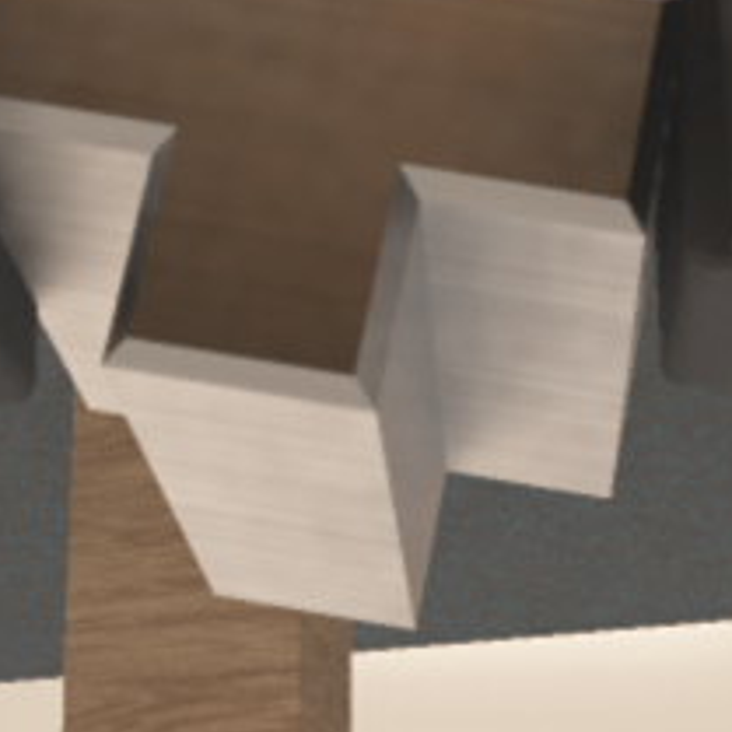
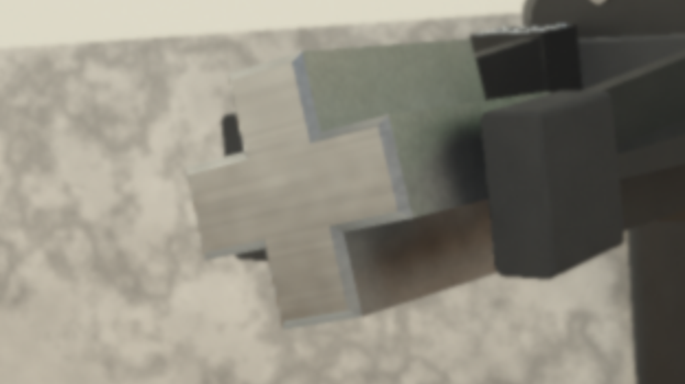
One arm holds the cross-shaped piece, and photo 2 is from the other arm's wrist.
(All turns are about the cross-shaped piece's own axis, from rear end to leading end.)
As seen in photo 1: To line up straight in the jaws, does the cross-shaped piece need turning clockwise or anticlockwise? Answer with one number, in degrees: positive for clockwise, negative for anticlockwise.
-12
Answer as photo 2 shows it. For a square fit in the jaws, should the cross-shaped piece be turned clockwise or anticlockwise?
clockwise
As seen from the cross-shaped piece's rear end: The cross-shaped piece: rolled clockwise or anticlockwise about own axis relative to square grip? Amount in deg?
clockwise, 12 deg
